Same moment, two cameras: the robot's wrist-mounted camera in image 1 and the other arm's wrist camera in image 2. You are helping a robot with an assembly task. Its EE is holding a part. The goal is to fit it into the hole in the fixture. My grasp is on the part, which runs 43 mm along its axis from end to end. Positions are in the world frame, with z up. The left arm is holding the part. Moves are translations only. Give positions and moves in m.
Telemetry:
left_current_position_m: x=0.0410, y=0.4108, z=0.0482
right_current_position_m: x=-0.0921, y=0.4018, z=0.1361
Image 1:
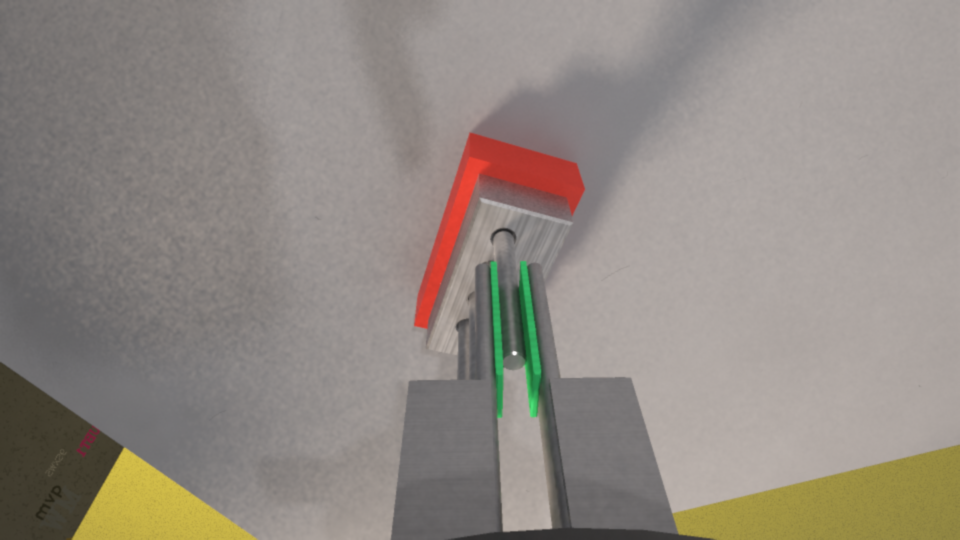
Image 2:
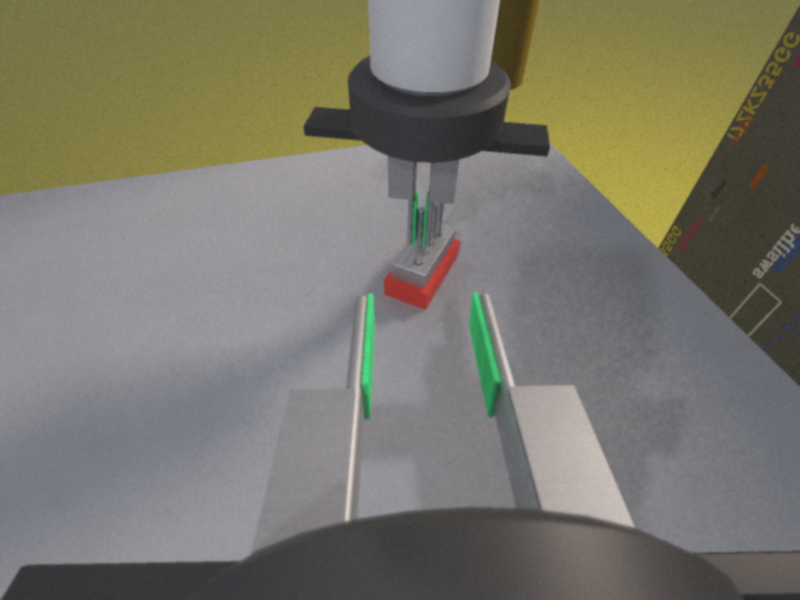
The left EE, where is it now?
x=0.0410, y=0.4108, z=0.0482
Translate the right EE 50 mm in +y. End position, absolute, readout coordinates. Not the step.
x=-0.0921, y=0.4518, z=0.1361
